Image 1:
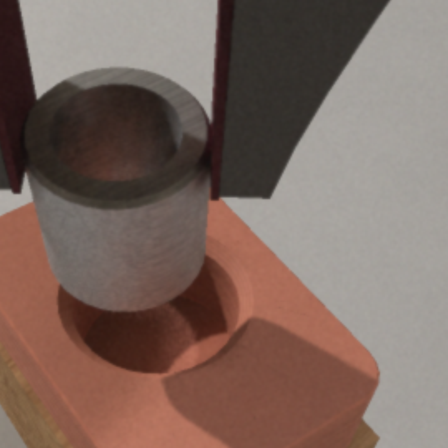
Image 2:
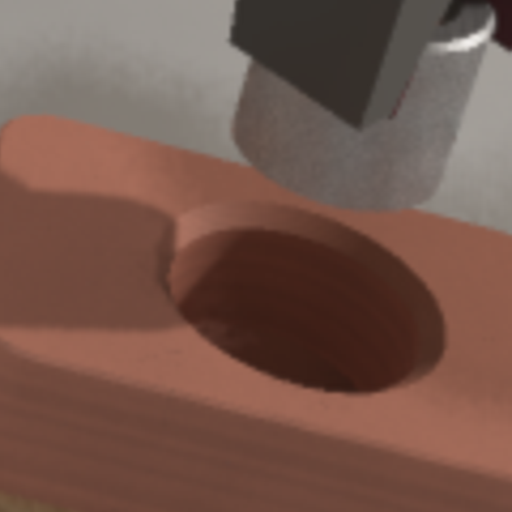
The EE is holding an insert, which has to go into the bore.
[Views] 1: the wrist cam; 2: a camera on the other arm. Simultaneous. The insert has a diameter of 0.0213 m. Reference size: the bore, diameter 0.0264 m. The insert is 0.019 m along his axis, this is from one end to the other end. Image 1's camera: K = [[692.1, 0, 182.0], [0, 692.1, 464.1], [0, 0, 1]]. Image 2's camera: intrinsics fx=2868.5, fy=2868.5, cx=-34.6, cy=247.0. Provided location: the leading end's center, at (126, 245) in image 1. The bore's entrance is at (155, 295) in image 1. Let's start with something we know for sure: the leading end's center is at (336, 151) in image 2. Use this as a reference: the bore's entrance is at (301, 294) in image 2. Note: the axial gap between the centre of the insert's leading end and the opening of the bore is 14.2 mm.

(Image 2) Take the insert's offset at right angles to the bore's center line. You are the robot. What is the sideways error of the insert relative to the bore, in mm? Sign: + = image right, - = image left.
-2.0 mm
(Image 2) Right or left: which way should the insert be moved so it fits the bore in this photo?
right
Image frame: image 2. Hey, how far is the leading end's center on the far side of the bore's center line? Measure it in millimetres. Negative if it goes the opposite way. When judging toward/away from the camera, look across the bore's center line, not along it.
4.6
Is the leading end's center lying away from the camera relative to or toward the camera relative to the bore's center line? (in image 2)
Away
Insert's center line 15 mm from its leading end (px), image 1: (118, 156)
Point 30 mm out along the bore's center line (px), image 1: (150, 123)
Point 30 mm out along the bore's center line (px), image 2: (400, 47)
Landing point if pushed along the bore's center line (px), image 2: (292, 262)
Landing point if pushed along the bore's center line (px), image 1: (131, 313)
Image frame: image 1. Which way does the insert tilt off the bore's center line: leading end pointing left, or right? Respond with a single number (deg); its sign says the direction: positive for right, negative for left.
0
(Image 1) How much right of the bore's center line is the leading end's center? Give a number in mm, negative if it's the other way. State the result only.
-3.8
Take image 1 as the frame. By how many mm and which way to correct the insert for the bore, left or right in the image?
3.8 mm right
